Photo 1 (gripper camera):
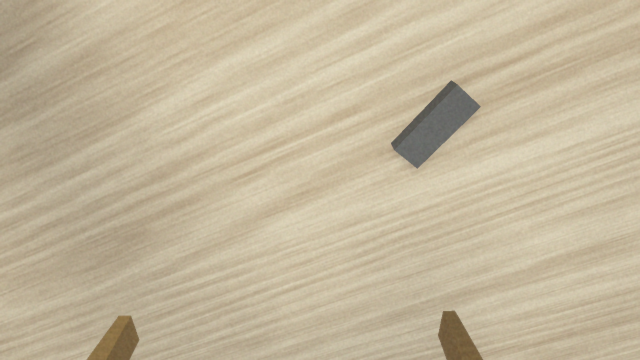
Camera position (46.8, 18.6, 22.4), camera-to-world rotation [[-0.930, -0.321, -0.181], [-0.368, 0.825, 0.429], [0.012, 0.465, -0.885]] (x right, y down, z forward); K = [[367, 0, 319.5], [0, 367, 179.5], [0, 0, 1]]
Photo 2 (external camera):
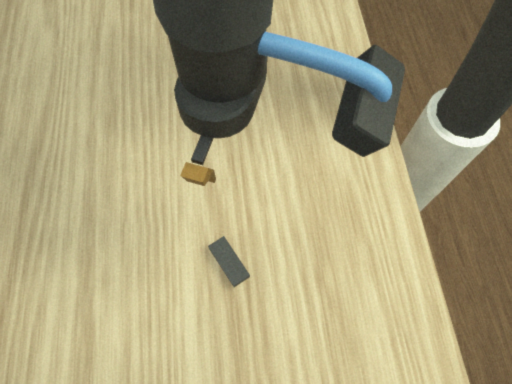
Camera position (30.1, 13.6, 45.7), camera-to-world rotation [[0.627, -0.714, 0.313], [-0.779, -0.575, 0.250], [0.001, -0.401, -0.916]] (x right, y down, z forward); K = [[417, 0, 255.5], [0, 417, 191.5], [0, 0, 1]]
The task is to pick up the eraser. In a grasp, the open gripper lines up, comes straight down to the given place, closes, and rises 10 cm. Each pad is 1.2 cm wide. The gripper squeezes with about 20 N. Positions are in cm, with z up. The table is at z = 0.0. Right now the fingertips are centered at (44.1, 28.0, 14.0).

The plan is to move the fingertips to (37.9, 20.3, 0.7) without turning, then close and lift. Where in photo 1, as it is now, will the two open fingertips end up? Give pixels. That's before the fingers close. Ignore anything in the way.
(360, 81) and (528, 79)

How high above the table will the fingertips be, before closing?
0.7 cm

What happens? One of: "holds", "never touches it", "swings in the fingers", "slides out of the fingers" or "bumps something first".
slides out of the fingers

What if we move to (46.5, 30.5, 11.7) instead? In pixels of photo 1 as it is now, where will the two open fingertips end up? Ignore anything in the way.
(86, 306) and (336, 302)

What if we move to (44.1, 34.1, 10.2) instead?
(150, 345) and (353, 342)

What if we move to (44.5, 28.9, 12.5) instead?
(136, 306) and (402, 302)
